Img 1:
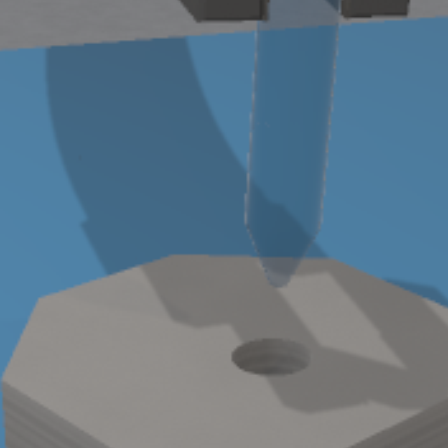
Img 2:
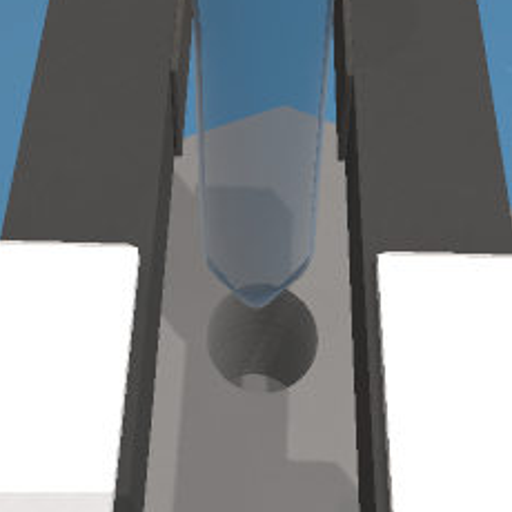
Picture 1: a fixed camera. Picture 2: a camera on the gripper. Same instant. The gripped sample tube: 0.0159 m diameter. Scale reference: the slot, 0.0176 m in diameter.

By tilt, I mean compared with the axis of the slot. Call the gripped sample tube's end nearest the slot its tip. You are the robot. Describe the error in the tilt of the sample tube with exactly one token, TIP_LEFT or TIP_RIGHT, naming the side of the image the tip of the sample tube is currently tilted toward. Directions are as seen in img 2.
TIP_RIGHT
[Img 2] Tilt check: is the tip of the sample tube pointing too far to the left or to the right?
right
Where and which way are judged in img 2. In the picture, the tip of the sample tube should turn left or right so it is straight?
left
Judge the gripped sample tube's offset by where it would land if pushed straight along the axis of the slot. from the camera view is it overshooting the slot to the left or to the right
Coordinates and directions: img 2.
to the left
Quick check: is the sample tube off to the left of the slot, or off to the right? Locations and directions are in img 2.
It's off to the left.
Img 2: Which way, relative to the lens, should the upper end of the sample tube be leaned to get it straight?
Toward the lens
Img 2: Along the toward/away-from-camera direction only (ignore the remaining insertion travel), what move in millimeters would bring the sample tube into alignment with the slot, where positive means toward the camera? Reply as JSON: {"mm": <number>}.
{"mm": -1.2}
